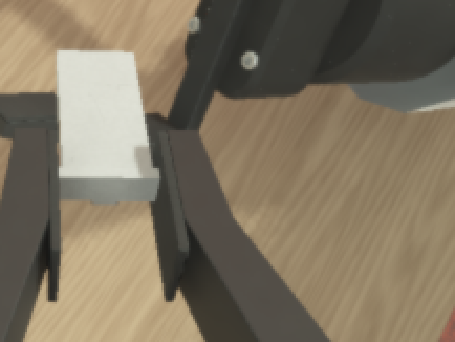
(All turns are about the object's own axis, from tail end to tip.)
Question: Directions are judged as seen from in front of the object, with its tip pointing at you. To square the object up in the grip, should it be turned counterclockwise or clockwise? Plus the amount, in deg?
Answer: 0 deg

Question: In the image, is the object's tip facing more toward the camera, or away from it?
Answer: away
